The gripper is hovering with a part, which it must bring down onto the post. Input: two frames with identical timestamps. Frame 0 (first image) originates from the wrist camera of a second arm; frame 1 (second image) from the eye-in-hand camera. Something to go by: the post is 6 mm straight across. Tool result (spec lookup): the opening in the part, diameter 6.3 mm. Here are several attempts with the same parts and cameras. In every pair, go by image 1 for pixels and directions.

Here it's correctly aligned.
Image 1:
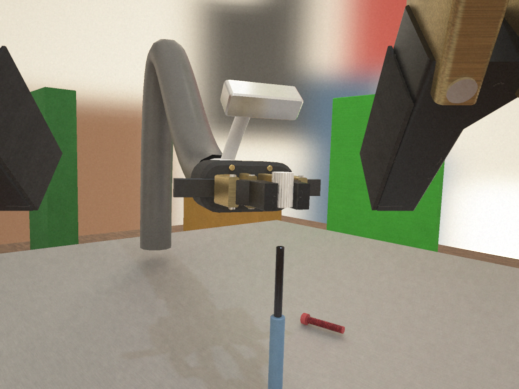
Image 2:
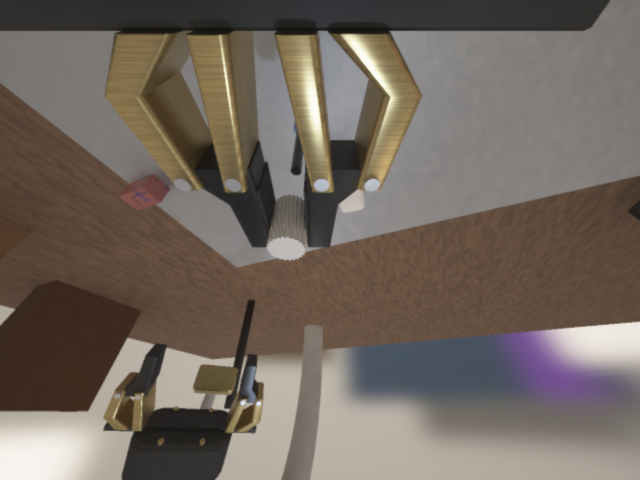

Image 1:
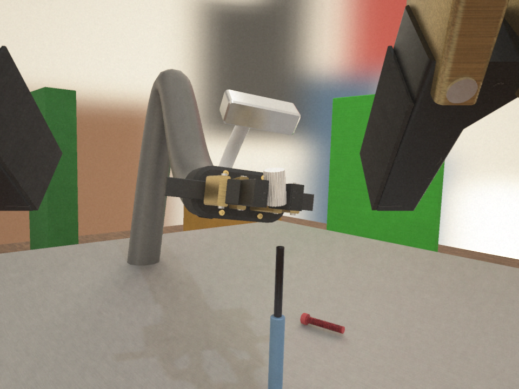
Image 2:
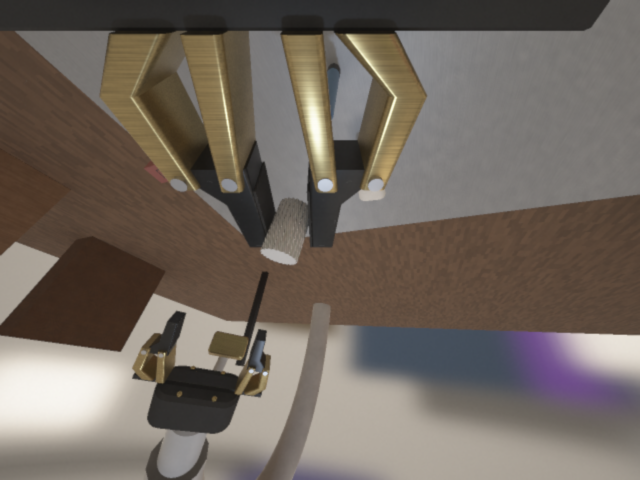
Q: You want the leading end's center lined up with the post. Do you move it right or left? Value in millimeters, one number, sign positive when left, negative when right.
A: -4.3
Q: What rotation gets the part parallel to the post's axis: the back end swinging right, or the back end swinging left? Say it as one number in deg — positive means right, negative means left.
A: 4.3
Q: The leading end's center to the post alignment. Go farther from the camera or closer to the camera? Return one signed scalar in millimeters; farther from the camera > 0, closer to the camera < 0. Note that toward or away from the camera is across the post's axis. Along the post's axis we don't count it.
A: 1.7

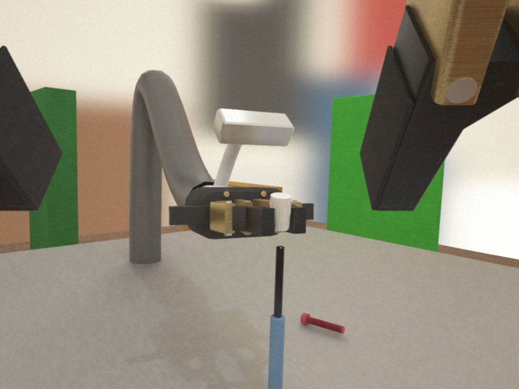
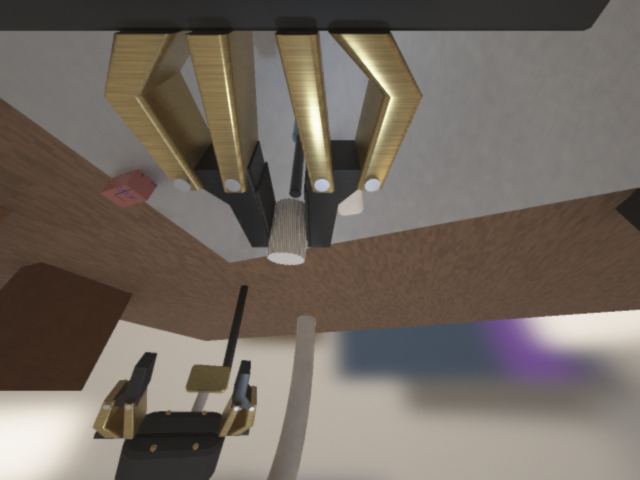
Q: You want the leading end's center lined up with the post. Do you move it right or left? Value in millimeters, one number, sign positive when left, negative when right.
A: -1.7
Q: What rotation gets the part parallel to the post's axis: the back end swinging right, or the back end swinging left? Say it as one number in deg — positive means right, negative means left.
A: -2.4
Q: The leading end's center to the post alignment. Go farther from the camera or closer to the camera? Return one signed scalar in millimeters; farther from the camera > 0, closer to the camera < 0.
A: -3.5

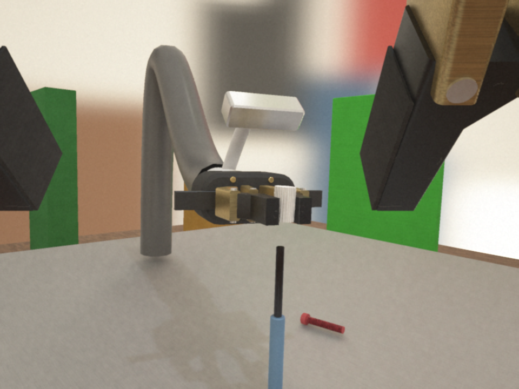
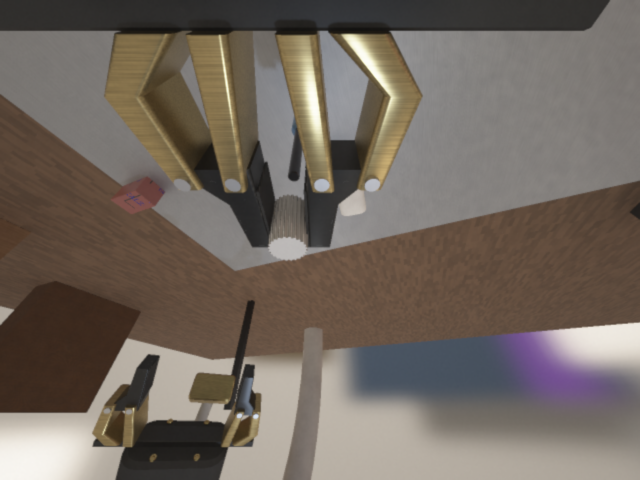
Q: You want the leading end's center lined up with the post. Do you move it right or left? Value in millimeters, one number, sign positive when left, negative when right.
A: 1.2
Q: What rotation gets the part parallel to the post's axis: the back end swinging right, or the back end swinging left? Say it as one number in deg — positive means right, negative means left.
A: -2.0
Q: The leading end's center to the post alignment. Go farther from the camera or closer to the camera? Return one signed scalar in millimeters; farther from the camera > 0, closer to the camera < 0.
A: 2.8

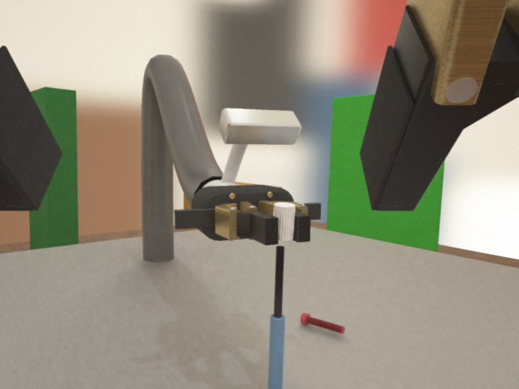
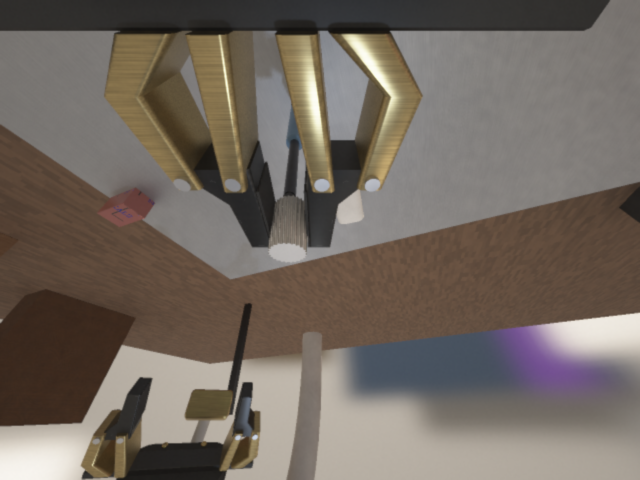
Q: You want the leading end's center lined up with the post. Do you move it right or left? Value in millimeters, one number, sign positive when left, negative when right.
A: 1.4
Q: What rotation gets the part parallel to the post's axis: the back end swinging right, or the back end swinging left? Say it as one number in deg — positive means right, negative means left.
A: -1.3

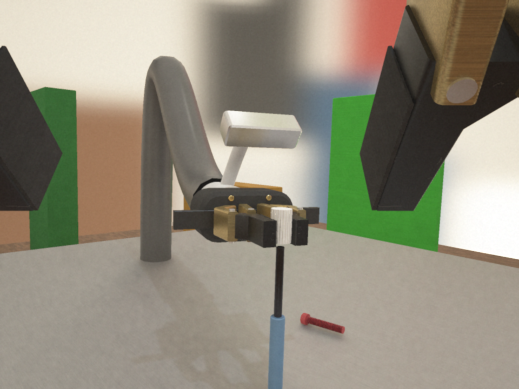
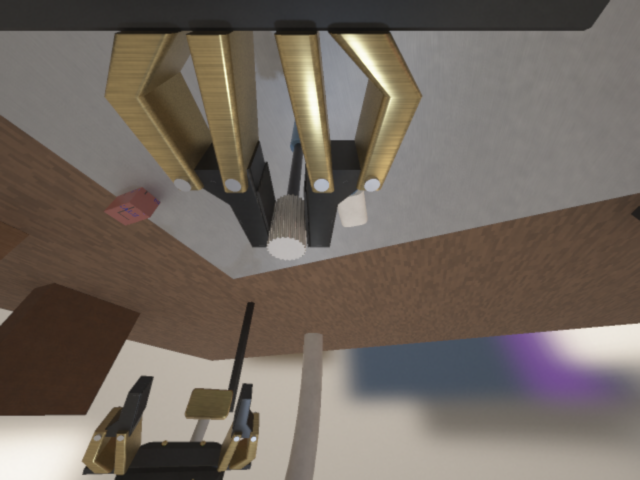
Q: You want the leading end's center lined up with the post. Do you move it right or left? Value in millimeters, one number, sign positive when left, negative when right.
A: 0.0
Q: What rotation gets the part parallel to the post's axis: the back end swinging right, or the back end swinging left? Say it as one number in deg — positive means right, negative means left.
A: -0.2
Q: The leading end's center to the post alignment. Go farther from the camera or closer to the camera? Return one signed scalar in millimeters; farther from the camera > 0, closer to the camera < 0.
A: 0.0
